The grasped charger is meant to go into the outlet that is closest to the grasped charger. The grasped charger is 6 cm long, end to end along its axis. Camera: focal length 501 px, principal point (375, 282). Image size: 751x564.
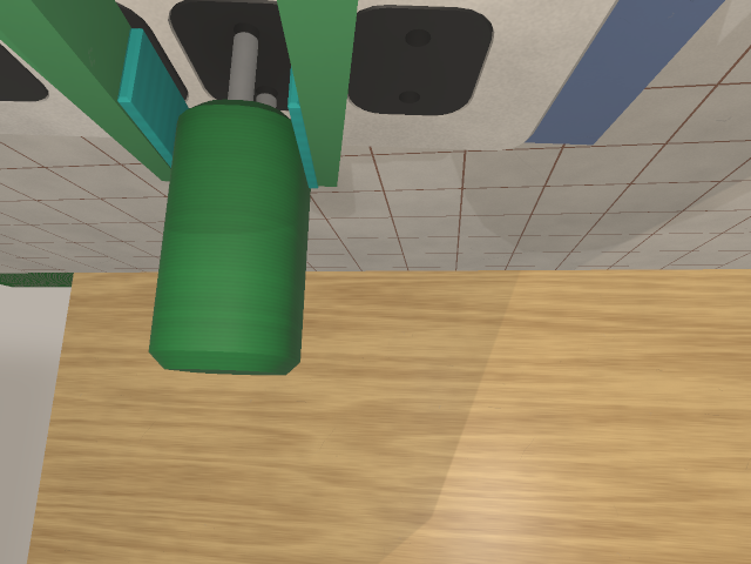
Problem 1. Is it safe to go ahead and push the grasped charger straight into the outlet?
Yes. It's lined up and straight, so guide it straight in.
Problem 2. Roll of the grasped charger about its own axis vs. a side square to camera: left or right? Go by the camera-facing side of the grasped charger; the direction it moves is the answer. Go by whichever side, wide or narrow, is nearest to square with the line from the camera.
Left
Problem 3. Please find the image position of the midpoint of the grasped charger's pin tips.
(257, 70)
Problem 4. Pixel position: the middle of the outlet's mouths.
(257, 64)
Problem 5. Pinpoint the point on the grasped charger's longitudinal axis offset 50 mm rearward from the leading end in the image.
(235, 315)
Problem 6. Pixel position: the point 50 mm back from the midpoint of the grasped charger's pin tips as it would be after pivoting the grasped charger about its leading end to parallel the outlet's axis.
(235, 315)
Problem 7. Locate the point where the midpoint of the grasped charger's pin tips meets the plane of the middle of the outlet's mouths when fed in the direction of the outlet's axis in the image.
(258, 65)
